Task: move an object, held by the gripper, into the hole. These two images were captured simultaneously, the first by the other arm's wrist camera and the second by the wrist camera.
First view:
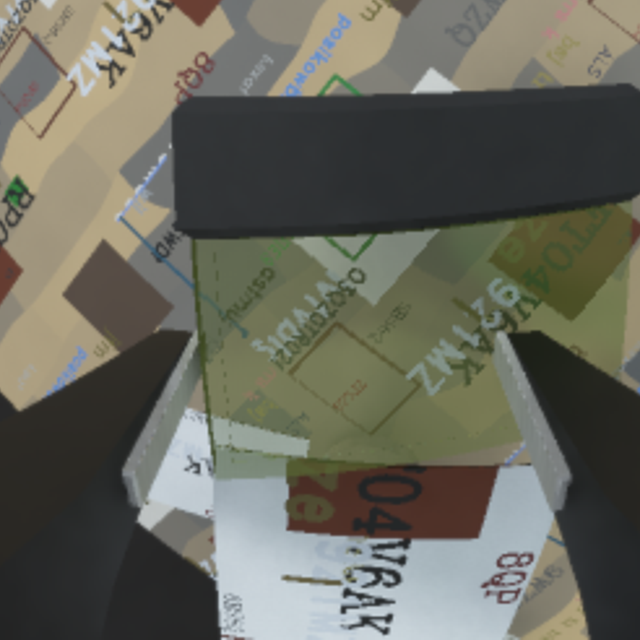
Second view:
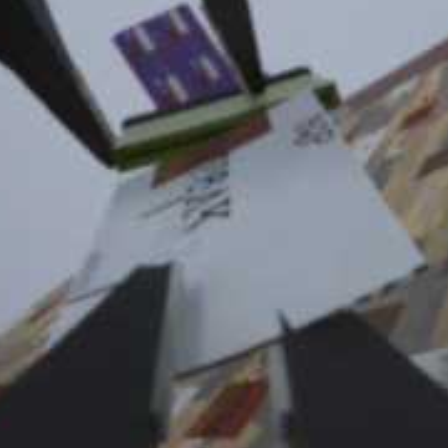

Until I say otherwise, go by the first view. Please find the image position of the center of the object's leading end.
(396, 465)

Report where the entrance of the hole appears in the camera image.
(426, 447)

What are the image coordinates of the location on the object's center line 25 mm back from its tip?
(378, 564)

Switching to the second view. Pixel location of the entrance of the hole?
(227, 129)

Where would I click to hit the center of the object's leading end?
(212, 139)

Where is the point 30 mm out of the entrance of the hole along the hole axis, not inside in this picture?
(236, 153)

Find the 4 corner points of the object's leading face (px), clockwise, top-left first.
(123, 180), (304, 90), (306, 93), (125, 183)

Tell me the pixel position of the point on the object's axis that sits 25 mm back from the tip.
(211, 176)

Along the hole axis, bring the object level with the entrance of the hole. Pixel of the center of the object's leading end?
(212, 137)

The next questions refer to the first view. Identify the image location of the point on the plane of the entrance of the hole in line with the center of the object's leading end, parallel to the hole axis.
(396, 448)

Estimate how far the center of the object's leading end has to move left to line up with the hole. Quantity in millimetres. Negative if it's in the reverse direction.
-4.2

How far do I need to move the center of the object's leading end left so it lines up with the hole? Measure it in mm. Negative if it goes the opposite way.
-4.2

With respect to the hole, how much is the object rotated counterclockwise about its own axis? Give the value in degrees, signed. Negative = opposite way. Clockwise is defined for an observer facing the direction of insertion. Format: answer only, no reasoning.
+12

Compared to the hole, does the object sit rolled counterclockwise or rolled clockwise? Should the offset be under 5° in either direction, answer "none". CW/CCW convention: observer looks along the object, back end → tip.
counterclockwise

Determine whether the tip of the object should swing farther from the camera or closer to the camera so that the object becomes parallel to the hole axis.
farther

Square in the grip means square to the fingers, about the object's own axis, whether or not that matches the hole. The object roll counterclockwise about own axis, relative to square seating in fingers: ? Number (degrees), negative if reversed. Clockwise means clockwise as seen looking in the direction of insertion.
+27

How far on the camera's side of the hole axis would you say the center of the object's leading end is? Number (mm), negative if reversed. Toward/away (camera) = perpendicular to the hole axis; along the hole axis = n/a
+0.4

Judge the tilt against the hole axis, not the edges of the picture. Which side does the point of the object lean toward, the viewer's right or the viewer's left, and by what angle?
The viewer's right, 7°

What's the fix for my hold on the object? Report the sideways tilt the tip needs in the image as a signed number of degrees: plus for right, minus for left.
-7°

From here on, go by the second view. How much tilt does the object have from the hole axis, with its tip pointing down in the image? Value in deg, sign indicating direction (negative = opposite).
-8

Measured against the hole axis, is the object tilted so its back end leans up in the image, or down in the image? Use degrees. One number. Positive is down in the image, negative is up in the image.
+8
